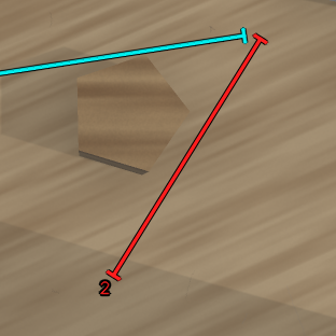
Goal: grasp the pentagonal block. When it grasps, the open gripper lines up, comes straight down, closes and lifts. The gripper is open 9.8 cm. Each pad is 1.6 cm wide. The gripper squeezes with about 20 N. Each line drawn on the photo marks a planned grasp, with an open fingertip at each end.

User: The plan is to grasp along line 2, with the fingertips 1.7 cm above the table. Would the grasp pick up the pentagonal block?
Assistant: No.
